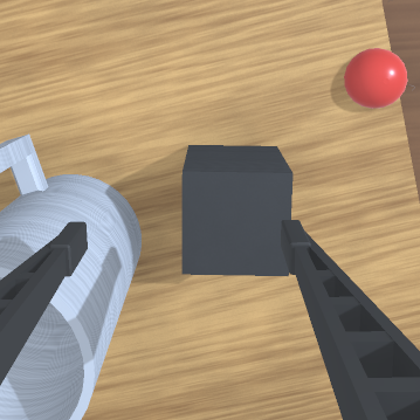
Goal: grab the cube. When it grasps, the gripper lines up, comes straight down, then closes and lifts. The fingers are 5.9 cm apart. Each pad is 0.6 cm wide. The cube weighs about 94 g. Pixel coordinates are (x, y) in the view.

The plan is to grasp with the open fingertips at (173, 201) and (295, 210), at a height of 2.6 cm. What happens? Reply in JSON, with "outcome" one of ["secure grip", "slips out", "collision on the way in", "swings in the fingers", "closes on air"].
{"outcome": "secure grip"}
